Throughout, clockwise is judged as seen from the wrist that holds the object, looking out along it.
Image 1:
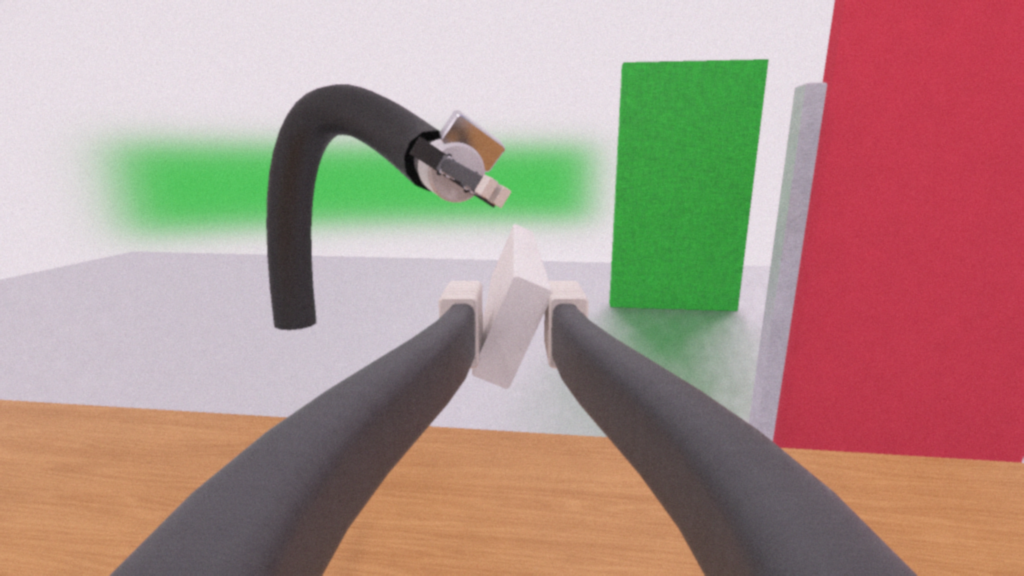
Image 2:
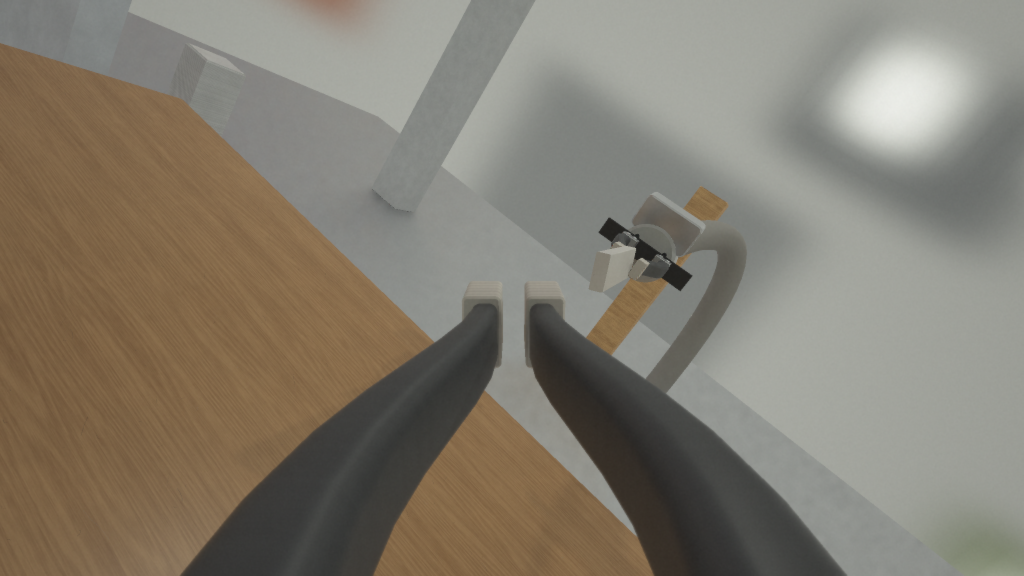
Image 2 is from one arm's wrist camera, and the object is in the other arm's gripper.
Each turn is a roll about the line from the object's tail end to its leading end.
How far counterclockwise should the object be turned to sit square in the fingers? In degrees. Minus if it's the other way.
23
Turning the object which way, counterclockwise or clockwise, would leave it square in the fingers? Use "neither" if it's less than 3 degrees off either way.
counterclockwise
